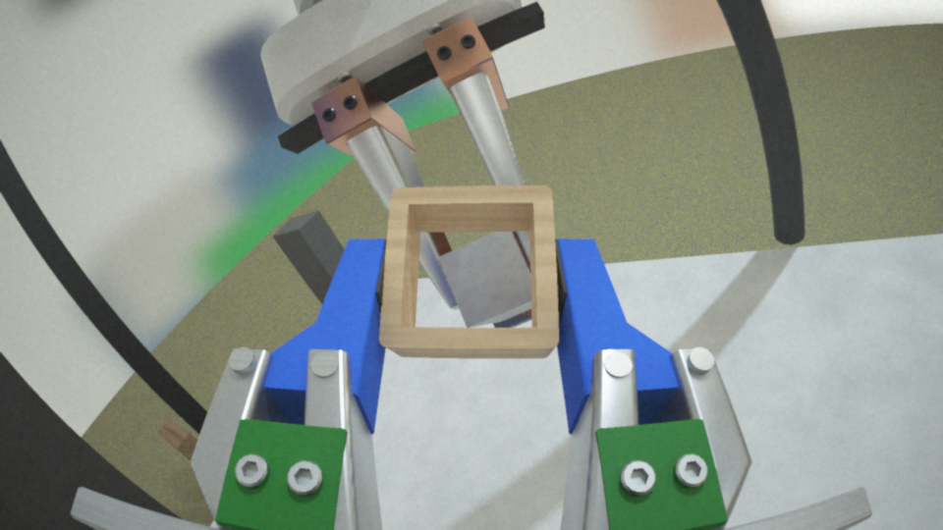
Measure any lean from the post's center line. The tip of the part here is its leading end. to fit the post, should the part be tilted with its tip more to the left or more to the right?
right
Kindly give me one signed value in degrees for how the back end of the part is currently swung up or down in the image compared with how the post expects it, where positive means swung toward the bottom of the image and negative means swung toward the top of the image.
-14°
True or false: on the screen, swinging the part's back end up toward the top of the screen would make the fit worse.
True
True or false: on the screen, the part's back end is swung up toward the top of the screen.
True
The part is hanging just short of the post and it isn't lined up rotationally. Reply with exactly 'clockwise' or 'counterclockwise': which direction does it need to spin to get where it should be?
counterclockwise
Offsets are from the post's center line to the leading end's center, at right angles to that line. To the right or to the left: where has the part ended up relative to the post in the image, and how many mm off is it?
To the right, 3.1 mm
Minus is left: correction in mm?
-3.1 mm
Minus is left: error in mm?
3.1 mm
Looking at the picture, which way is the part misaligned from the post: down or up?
Down
